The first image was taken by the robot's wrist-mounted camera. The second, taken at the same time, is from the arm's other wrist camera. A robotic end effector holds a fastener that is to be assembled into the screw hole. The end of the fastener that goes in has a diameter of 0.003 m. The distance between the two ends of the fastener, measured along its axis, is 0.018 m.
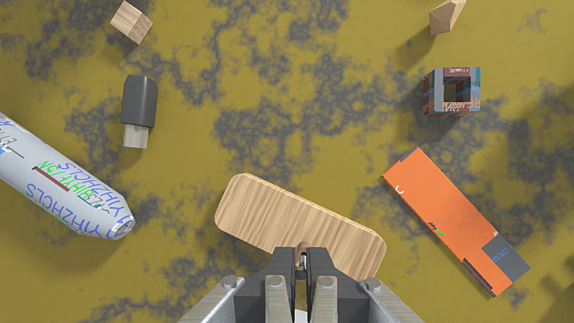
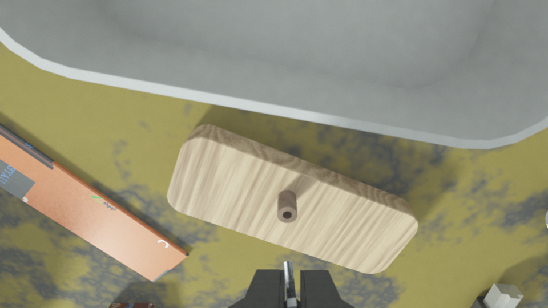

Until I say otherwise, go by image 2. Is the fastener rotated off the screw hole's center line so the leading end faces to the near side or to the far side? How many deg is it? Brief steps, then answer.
If it were straight, the fastener would be seen about 47° from end-on
It's seen about 50° from end-on
Its back end leans 50 - 47 = 3° to the far side, so its leading end points to the near side
Answer: near side, 3 deg
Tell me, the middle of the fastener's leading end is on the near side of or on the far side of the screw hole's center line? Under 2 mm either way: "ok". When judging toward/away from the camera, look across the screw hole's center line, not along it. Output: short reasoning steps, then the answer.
Image 2: leading end at (288, 262), screw hole at (287, 215)
Image 1: leading end at (303, 258), screw hole at (303, 255)
Let g be the gap along the axis, d the offset away from image 2's camera, and s the offset to the right in image 2
s ≈ 0.0 mm
In image 2 it looks 16.1 mm out along the axis: 0.63 g + 0.78 d = 16.1
In image 1 it looks 1.5 mm out along the axis: 0.39 g - 0.92 d + 0.02 s = 1.5
Solving: g = 18.1 mm, d = 6.0 mm
Answer: far side
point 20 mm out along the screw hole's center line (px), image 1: (303, 272)
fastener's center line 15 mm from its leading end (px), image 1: (301, 271)
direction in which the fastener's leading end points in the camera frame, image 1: [0.13, 0.04, 0.99]
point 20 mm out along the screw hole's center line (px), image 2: (288, 254)
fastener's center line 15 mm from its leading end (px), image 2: (292, 302)
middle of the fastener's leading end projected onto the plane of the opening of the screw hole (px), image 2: (287, 227)
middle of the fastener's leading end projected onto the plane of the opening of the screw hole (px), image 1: (303, 244)
